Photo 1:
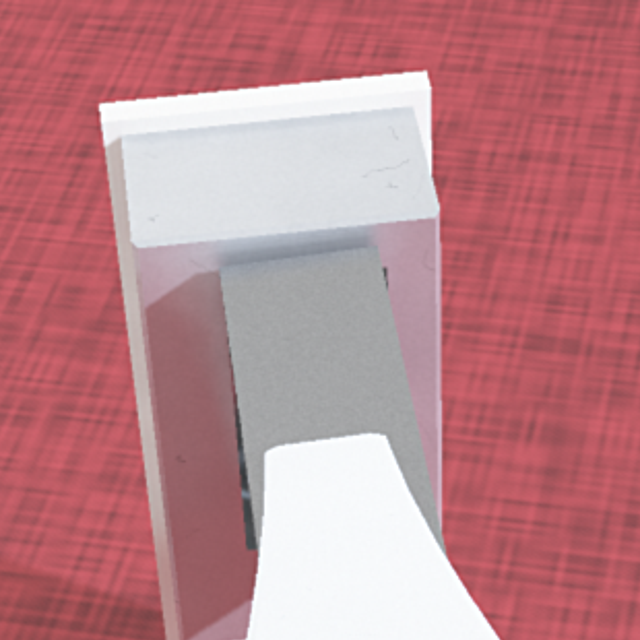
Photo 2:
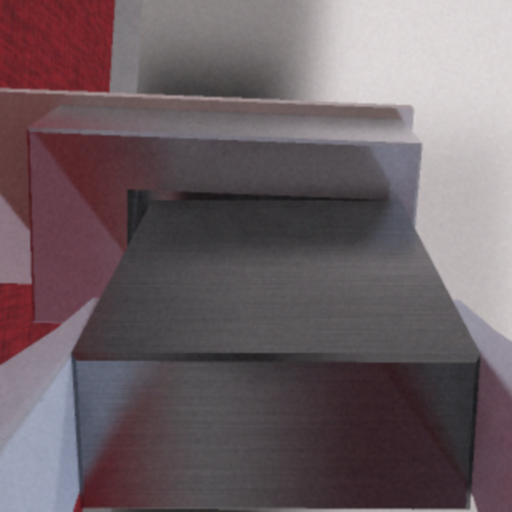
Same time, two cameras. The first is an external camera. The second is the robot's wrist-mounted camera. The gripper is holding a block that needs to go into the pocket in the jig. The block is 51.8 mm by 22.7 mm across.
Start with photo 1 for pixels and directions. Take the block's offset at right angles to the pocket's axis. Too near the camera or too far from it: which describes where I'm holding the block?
Too near the camera.
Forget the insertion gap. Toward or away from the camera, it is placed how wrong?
Too much toward the camera
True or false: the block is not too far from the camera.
True
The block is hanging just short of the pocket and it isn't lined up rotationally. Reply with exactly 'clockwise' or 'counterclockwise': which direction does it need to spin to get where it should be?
clockwise
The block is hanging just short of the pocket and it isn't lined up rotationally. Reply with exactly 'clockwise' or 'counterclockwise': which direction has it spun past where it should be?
counterclockwise
